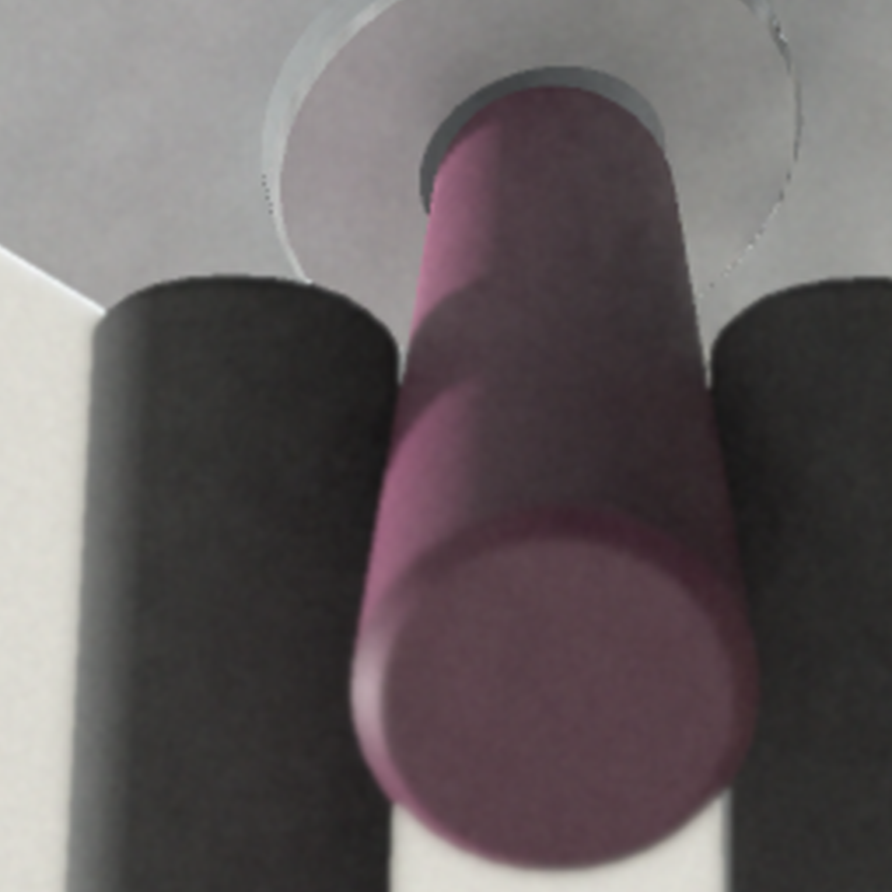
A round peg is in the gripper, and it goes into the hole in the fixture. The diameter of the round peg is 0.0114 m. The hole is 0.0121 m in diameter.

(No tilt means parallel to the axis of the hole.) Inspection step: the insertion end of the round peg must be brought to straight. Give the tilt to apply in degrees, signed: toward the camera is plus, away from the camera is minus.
28°
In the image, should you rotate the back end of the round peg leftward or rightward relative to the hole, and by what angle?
Rightward, 5°
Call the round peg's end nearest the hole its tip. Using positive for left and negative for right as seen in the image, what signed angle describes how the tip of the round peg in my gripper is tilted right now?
-5°
